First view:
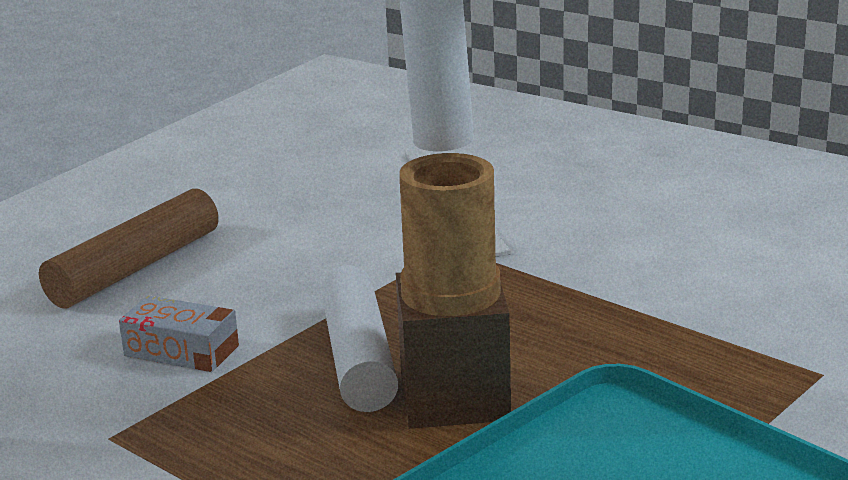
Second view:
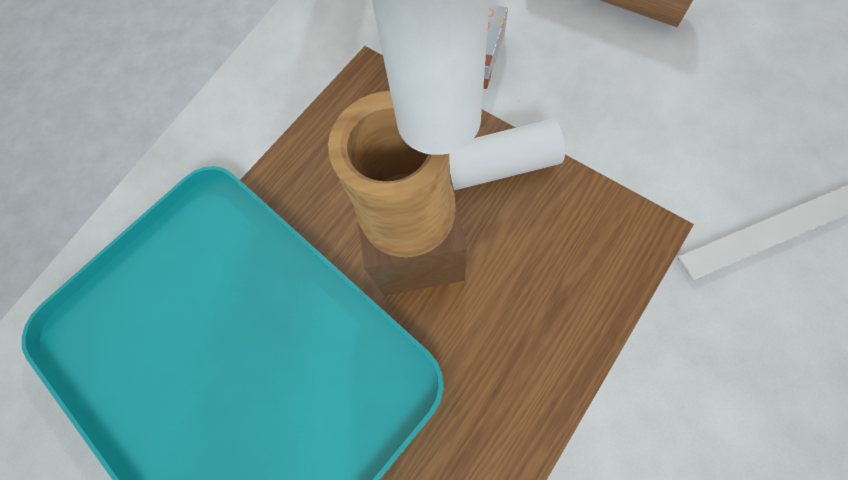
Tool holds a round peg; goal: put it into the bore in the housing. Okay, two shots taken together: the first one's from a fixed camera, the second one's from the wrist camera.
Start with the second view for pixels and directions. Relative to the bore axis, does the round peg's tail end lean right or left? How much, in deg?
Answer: Right, 1°

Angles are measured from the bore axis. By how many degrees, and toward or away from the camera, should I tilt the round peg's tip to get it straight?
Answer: 3 degrees, away from the camera.
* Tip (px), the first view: [443, 139]
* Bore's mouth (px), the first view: [446, 171]
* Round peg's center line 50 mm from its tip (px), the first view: [434, 41]
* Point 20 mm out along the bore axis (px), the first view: [445, 132]
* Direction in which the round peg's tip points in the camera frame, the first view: [0.09, 0.90, 0.43]
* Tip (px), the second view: [438, 119]
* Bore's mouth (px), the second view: [387, 140]
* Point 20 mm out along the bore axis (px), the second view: [378, 106]
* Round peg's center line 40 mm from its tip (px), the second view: [432, 23]
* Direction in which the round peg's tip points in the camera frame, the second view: [0.07, 0.39, 0.92]
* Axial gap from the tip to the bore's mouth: 8 mm
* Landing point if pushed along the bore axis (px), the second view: [439, 132]
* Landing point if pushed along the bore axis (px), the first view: [444, 155]

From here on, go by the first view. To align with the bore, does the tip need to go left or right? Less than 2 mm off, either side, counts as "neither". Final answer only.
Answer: neither

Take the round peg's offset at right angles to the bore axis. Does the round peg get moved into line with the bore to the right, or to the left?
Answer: right
